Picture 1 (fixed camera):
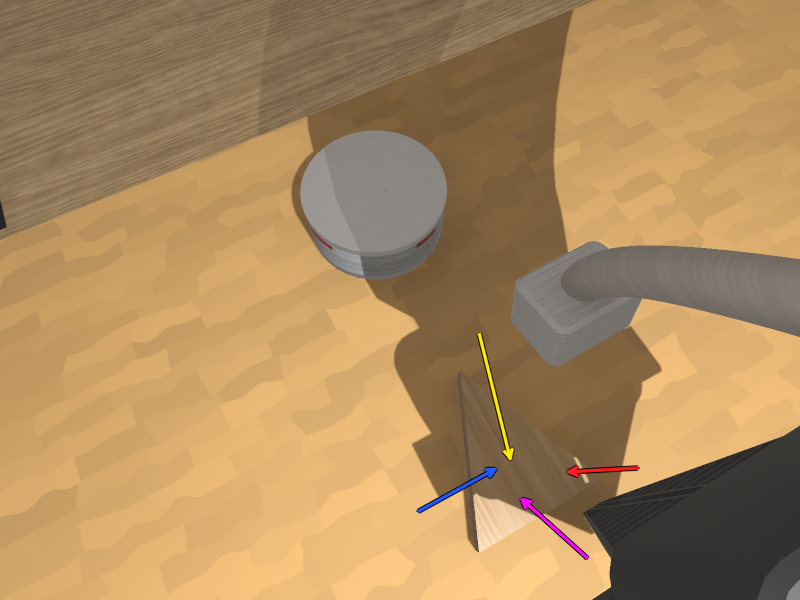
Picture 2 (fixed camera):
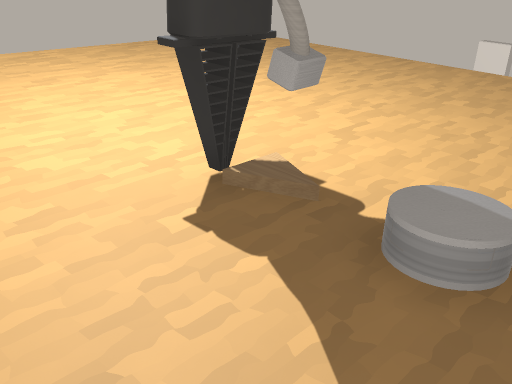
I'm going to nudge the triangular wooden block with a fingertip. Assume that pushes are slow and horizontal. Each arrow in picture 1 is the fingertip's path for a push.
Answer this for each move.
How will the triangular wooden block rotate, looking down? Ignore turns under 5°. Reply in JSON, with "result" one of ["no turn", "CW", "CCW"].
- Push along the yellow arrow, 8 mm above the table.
{"result": "CCW"}
